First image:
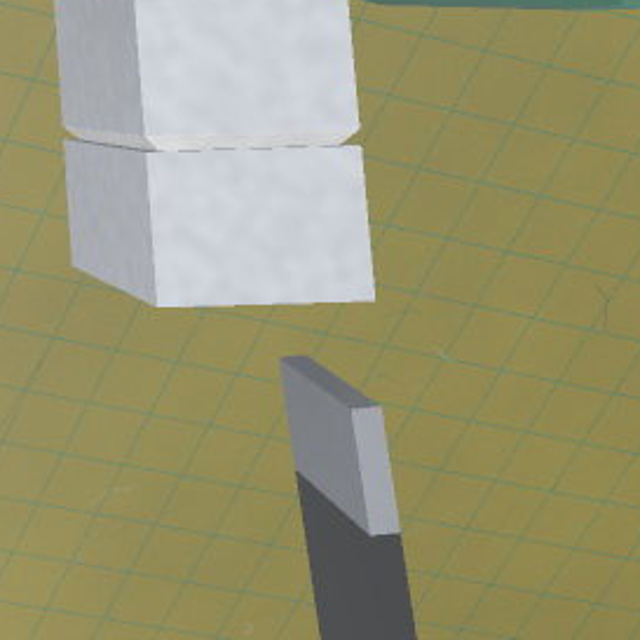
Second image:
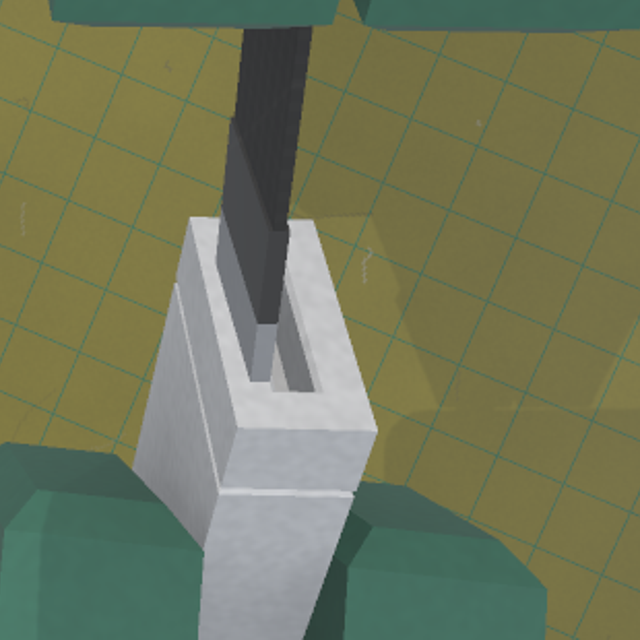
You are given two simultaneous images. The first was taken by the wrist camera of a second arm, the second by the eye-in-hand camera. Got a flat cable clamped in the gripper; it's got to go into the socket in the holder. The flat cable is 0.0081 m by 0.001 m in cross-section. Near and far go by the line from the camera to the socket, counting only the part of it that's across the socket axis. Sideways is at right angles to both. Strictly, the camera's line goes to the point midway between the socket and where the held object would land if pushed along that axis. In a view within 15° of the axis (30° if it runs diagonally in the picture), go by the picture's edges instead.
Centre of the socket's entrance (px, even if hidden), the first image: [208, 281]
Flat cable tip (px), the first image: [326, 380]
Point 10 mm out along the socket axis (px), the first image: [230, 570]
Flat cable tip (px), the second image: [241, 319]
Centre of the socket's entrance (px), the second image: [277, 317]
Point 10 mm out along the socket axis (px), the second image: [315, 184]
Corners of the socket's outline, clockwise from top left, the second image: [242, 251], [278, 252], [316, 388], [276, 387]
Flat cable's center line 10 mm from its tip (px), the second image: [259, 171]
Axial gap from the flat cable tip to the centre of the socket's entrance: 3.1 mm
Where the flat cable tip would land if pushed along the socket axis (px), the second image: [231, 359]
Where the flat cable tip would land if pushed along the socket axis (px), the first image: [318, 287]
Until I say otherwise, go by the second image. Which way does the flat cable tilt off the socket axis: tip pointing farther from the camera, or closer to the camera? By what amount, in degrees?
1° closer
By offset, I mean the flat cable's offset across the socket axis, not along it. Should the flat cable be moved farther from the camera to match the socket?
Yes
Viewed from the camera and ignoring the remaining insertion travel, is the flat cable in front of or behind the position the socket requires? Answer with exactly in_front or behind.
in_front
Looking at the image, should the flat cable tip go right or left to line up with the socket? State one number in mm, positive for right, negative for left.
1.7
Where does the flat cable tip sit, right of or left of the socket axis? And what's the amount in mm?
1.7 mm left
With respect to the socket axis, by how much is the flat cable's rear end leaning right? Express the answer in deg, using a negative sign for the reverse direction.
-6
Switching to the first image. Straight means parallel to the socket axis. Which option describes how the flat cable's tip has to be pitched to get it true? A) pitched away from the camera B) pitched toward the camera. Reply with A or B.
A
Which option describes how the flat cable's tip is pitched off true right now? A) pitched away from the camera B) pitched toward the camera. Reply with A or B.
B
